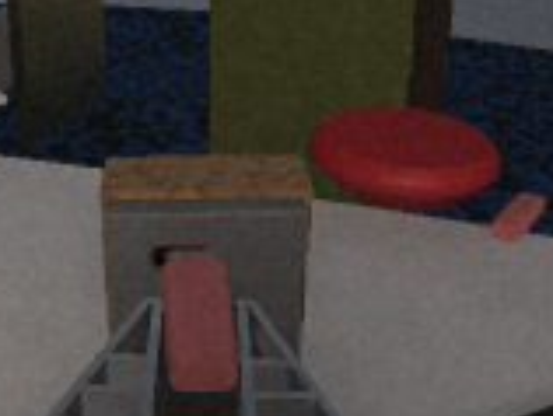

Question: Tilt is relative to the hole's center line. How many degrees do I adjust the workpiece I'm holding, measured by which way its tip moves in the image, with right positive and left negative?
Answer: 2.0°
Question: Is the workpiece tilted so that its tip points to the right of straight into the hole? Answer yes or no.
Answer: no
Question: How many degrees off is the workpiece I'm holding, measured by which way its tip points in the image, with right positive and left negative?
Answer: -2.0°
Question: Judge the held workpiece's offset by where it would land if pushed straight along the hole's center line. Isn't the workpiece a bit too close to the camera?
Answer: Yes
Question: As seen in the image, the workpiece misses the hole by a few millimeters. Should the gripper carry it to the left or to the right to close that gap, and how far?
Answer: To the left, 2.9 mm
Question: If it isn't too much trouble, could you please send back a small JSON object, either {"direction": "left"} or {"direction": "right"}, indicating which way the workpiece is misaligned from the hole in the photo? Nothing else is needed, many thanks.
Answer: {"direction": "right"}
